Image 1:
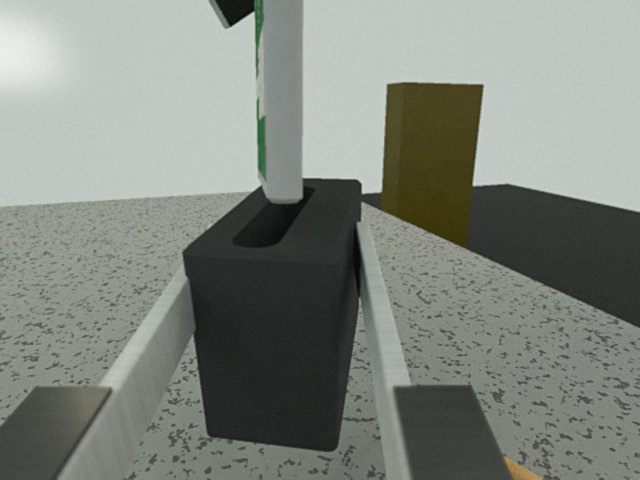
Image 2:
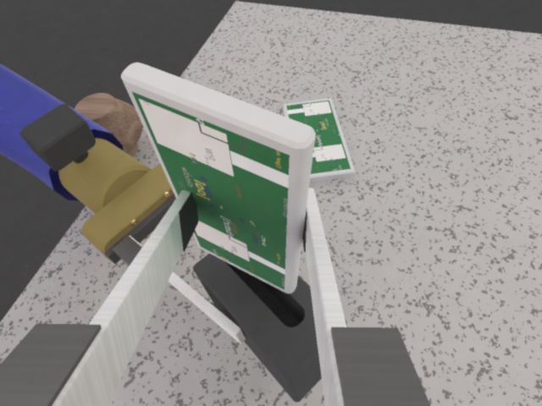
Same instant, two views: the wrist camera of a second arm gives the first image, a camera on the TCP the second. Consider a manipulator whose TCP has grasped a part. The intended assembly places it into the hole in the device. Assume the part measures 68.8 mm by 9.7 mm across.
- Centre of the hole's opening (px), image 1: (281, 210)
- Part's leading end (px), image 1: (275, 188)
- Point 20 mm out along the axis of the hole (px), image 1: (278, 156)
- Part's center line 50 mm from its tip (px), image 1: (274, 29)
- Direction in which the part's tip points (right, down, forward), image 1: [-0.01, 0.97, 0.23]
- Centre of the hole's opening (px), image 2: (259, 280)
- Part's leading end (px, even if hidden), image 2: (245, 264)
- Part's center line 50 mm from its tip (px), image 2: (237, 226)
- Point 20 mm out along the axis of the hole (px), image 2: (254, 266)
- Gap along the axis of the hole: 10.7 mm
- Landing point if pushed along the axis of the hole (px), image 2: (248, 271)
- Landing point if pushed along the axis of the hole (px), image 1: (277, 218)
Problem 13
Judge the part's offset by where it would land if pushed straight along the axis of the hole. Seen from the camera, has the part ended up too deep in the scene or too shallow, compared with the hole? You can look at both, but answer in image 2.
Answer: Too deep
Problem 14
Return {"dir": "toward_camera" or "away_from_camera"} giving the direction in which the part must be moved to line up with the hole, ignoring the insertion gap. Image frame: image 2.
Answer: {"dir": "toward_camera"}
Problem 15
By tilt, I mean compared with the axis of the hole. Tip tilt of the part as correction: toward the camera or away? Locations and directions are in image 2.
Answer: As correction, the tip should be tilted 7° toward the camera.
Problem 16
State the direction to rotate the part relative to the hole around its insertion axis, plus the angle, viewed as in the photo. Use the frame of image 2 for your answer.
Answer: clockwise, 20°
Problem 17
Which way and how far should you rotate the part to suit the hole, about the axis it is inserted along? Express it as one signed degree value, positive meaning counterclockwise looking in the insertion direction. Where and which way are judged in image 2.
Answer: -20°
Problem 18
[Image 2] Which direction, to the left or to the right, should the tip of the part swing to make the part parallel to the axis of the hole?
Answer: Right
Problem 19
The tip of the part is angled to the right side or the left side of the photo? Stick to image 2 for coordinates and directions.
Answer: It is angled to the left side.
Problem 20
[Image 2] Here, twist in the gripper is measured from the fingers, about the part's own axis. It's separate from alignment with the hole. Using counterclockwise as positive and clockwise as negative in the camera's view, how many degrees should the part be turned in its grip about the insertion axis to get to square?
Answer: +28°
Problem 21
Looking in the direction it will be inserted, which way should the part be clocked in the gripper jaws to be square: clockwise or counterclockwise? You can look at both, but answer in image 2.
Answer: Counterclockwise
